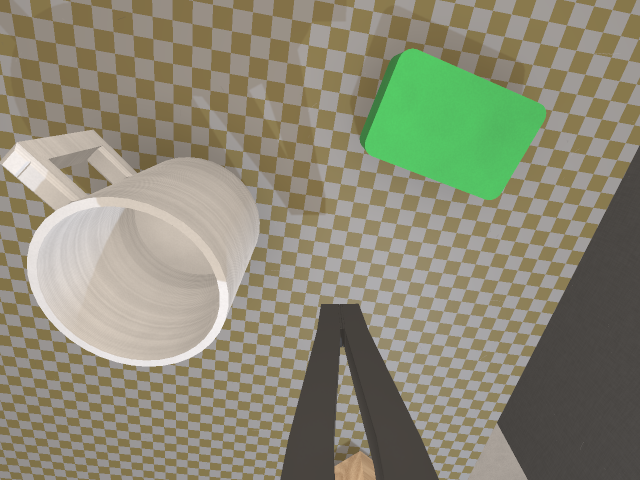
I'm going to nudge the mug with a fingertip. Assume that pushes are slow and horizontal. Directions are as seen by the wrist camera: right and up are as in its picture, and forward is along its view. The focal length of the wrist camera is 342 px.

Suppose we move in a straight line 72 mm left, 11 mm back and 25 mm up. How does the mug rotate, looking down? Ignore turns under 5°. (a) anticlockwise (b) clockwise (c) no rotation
c
